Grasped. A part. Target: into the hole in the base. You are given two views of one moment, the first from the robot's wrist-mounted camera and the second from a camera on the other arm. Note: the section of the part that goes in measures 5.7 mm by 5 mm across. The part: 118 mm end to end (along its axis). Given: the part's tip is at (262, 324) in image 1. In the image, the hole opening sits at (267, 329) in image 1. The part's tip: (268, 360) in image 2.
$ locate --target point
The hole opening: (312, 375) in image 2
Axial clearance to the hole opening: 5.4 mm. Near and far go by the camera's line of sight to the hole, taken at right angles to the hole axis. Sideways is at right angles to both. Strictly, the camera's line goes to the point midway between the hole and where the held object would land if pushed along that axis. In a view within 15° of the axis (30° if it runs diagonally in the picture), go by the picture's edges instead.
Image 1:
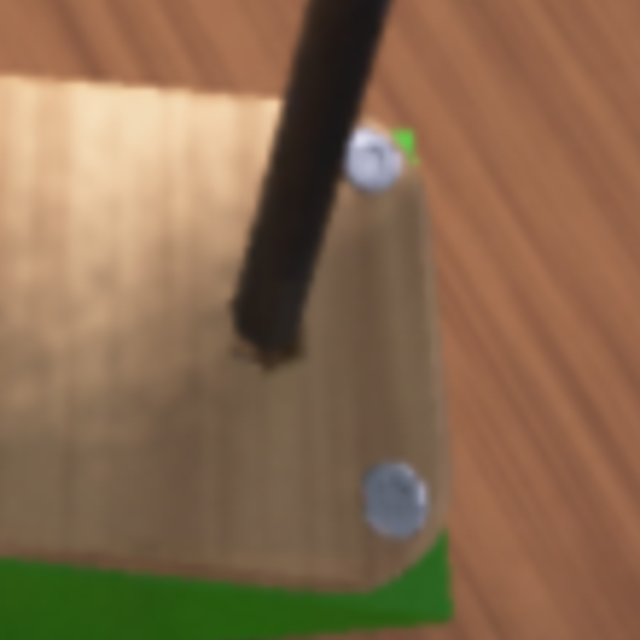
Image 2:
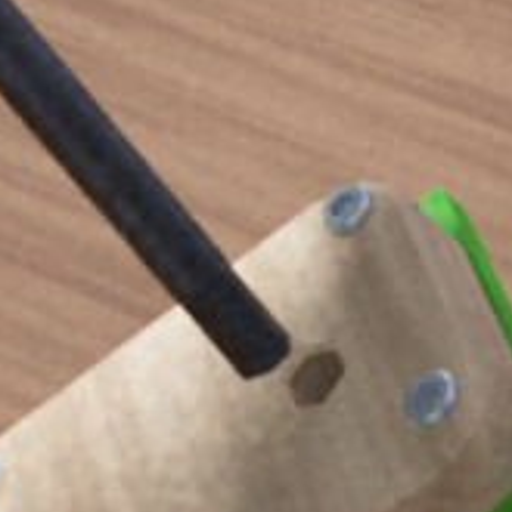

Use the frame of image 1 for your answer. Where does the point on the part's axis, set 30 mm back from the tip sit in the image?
(328, 78)

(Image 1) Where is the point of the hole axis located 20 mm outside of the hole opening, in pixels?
(300, 264)

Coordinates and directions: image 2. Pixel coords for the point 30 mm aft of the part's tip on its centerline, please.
(51, 101)

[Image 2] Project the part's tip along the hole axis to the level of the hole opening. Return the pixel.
(304, 389)

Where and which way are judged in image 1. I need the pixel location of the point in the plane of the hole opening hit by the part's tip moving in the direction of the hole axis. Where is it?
(254, 339)

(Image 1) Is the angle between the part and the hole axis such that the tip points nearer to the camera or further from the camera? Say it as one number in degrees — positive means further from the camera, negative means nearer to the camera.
-19

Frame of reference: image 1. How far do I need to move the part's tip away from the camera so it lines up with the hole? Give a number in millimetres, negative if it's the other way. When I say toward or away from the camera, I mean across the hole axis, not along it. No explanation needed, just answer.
1.3

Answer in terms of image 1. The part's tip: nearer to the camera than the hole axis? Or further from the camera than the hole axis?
nearer
